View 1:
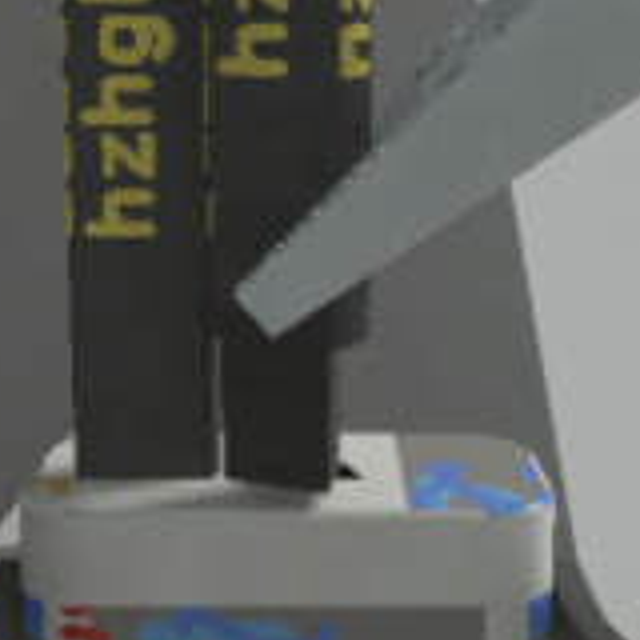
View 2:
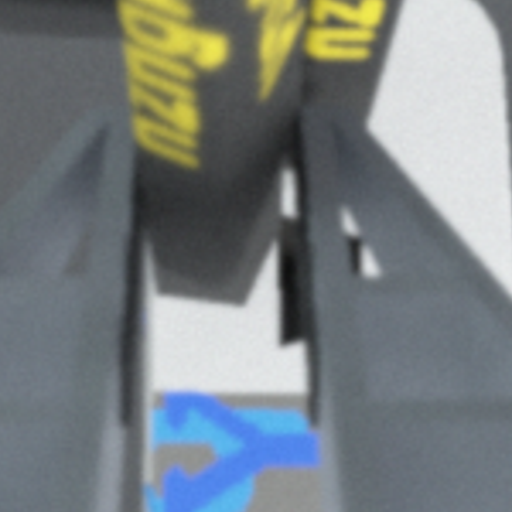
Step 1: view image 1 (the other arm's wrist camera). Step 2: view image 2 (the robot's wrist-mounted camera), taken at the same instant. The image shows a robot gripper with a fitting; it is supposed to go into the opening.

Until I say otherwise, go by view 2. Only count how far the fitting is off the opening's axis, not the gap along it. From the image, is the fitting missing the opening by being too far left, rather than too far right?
Yes
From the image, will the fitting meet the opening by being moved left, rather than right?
No
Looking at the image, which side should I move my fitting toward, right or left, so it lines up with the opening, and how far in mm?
Right, 8 mm
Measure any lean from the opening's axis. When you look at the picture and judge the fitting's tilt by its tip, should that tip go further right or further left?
The tip should go further left.
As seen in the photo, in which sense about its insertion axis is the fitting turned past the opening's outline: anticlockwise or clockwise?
clockwise
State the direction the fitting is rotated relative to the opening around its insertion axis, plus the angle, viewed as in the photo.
clockwise, 24°
